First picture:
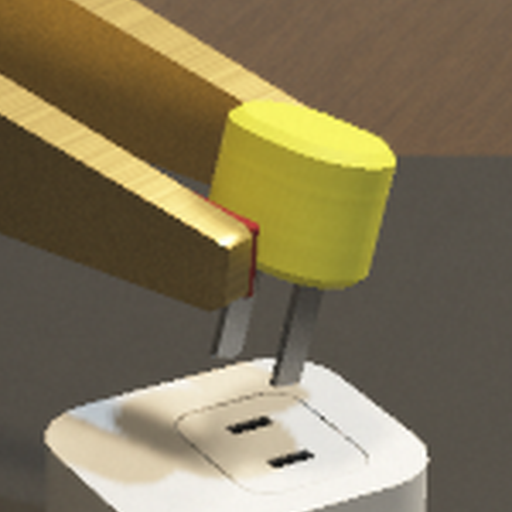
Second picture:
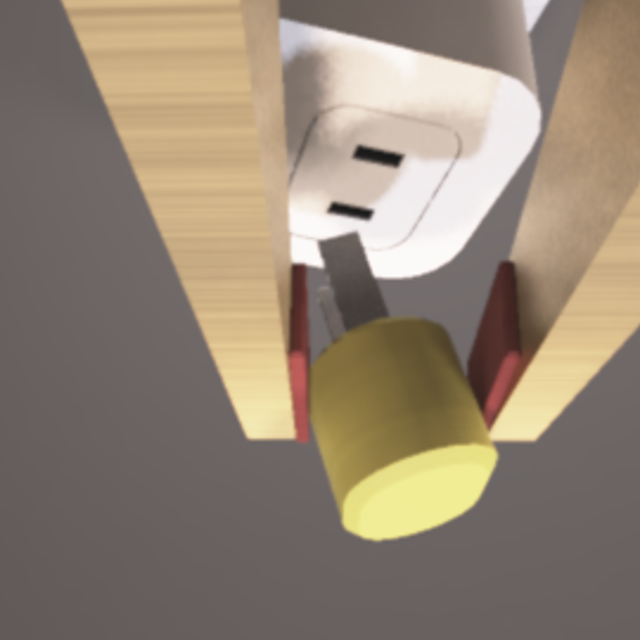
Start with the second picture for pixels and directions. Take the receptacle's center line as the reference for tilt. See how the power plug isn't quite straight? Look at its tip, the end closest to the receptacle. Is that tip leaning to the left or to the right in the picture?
Left

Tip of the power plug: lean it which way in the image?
Right

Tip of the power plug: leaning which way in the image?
Left

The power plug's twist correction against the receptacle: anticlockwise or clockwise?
The twist correction is clockwise.

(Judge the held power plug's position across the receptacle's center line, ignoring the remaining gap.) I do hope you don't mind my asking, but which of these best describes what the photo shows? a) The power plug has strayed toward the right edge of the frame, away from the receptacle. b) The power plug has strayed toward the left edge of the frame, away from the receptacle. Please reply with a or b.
b

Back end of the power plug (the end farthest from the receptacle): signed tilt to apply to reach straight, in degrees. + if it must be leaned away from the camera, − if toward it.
-3°

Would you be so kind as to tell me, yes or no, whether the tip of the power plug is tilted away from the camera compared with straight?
No
